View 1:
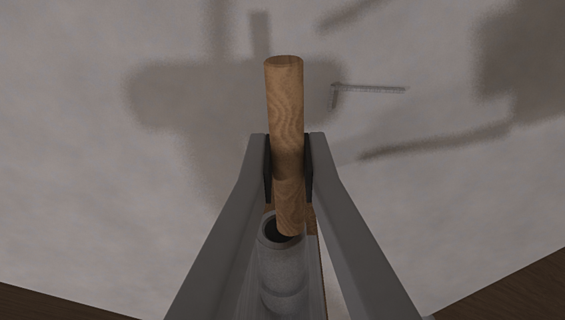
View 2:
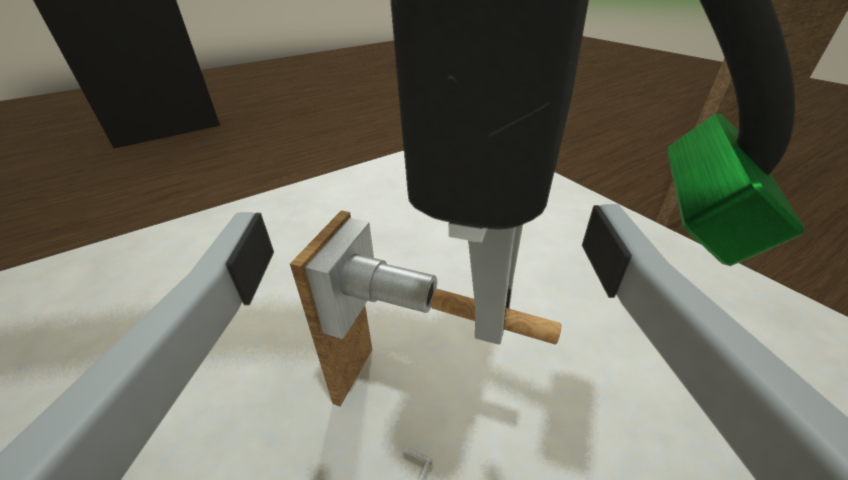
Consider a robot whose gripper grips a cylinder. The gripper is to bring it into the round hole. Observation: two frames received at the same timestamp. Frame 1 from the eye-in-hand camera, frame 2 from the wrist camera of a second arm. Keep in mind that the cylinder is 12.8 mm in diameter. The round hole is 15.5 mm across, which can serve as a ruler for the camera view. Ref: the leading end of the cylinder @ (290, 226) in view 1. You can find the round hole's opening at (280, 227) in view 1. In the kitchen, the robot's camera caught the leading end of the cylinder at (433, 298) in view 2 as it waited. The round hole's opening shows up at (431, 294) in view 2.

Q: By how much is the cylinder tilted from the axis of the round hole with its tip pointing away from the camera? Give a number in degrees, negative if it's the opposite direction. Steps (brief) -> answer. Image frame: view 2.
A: If it were straight, the cylinder would be seen about 77° from end-on
It's seen about 80° from end-on
Its back end leans 80 - 77 = 3° further from the camera, so its tip points nearer to the camera
So: -3

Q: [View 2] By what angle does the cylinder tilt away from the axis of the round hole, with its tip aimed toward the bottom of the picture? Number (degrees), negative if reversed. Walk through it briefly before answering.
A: Tip at (433, 298)
50 mm back along its center line: (515, 321)
If it were straight, that would be at (515, 318)
The difference has a component of 2.6 px toward the bottom of the picture
At about 1.74 px/mm, that's 2.6 / 1.74 = 1.5 mm
Its back end leans asin(1.5 / 50) = 2° that way, so its tip points toward the top of the picture
So: -2

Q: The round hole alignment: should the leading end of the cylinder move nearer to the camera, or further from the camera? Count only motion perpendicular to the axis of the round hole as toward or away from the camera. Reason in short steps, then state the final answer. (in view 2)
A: View 2: tip at (433, 298), round hole at (431, 294)
View 1: tip at (290, 226), round hole at (280, 227)
Let g be the gap along the axis, d the offset away from view 2's camera, and s the offset downward in view 2
s ≈ 2.0 mm
In view 2 it looks 2.0 mm out along the axis: 0.97 g + 0.24 d = 2.0
In view 1 it looks 4.7 mm across the axis (right is positive): -0.63 d + 0.77 s = 4.7
Solving: g = 3.3 mm, d = -5.0 mm
So: further
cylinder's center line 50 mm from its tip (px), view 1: (286, 129)
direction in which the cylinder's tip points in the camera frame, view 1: [0.04, 0.84, 0.54]
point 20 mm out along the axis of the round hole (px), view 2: (462, 301)
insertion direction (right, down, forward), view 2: [-0.94, -0.20, 0.28]
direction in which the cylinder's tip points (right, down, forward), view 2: [-0.94, -0.24, 0.24]
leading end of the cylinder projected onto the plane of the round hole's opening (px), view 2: (428, 297)
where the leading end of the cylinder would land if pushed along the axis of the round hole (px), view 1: (291, 231)

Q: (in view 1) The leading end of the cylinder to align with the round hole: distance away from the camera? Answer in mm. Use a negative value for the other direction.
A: 2.5

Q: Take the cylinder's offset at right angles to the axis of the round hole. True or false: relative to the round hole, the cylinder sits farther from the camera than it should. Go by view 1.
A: False
